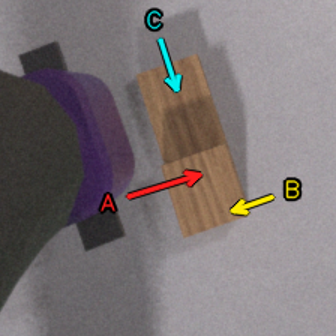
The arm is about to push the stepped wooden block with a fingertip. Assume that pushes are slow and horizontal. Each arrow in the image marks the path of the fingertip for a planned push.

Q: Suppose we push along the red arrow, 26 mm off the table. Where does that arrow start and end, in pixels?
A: From (129, 196) to (199, 174)

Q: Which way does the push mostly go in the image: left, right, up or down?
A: right

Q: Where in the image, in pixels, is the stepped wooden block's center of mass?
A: (196, 155)

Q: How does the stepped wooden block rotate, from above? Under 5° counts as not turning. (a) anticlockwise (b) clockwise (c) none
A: a
